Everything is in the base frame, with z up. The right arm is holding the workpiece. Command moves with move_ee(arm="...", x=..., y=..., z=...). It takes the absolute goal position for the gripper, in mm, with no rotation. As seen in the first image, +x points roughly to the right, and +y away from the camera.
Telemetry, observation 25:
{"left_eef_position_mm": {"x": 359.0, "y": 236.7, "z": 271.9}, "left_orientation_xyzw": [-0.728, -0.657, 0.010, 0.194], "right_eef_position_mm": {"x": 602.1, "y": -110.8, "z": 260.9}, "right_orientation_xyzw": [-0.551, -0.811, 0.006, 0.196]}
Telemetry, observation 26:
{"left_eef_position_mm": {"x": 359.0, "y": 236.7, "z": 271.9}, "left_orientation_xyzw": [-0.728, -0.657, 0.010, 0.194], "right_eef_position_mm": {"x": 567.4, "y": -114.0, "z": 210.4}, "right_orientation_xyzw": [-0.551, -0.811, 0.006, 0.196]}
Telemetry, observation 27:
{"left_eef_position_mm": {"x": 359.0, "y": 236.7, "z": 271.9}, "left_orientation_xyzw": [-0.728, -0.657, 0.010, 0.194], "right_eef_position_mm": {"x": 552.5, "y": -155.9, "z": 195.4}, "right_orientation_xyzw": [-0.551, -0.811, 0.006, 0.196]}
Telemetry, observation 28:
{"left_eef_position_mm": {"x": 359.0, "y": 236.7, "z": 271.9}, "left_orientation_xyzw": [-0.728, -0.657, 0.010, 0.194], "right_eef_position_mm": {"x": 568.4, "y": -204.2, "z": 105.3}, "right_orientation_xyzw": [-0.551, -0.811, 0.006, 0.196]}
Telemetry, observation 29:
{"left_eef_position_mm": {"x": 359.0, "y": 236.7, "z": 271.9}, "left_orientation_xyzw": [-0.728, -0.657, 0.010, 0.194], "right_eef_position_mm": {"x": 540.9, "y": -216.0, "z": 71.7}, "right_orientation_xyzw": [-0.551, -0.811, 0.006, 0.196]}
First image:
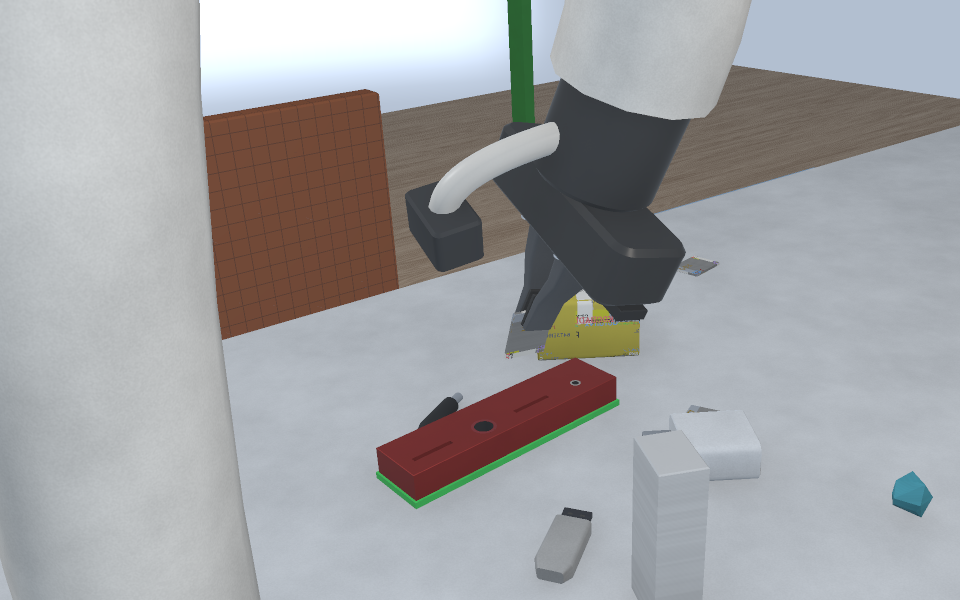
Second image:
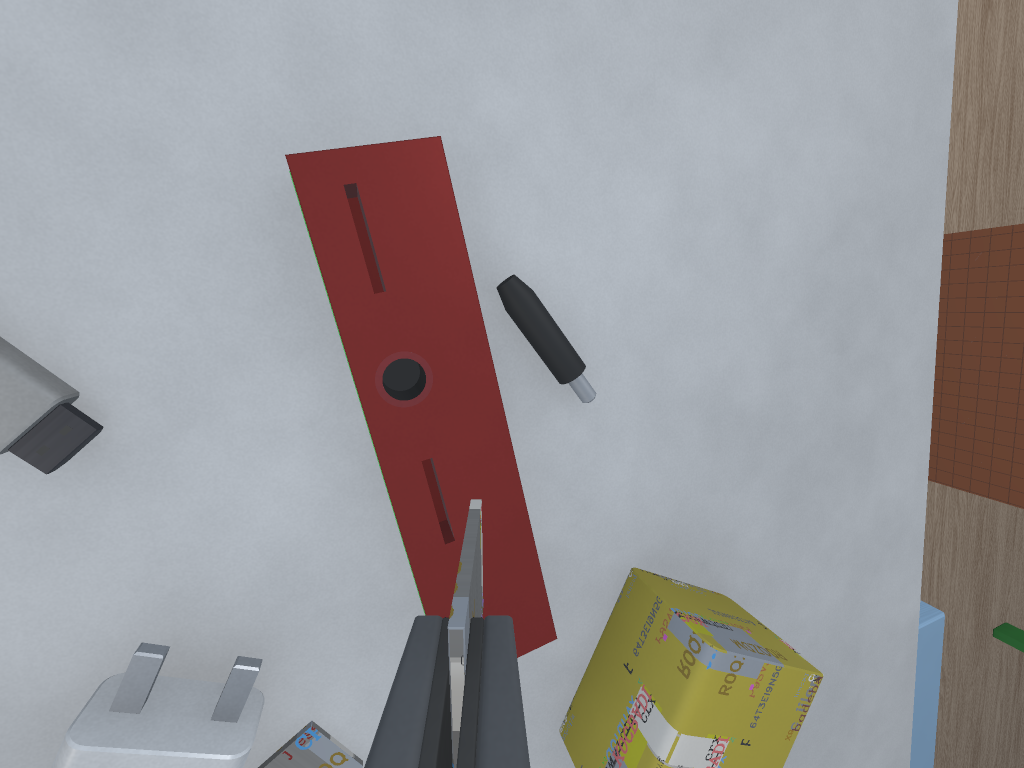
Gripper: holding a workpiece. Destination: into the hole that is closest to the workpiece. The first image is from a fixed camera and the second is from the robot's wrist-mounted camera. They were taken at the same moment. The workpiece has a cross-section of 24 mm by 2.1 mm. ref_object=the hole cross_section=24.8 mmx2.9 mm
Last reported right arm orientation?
[-0.551, -0.811, 0.006, 0.196]
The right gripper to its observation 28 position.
move_ee(arm="right", x=568.4, y=-204.2, z=105.3)
